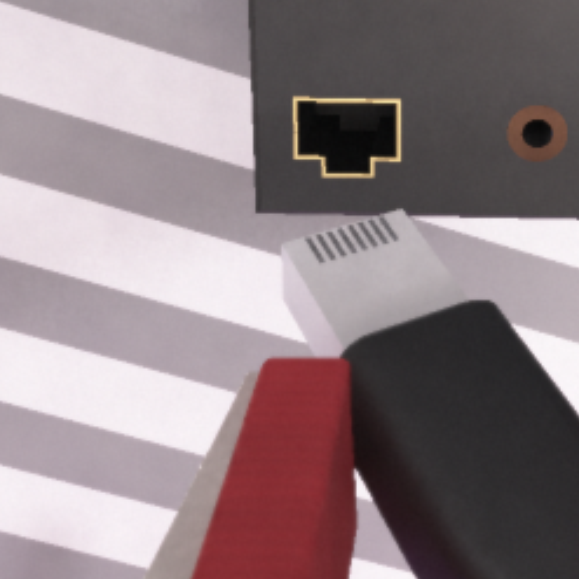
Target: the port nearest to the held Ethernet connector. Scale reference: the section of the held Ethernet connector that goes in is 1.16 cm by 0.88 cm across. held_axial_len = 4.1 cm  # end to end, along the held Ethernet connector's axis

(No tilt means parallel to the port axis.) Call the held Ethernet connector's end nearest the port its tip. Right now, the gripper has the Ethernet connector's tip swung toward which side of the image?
Left
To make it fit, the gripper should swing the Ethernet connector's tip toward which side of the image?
Right
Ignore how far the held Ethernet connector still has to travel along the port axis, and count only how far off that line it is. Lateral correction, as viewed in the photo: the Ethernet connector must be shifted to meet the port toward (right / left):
Left
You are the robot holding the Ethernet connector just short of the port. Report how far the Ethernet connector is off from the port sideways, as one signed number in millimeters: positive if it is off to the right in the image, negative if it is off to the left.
+3.0 mm
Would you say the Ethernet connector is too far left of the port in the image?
No
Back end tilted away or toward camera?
away
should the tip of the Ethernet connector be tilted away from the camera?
yes
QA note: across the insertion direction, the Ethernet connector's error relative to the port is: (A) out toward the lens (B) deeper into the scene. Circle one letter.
A
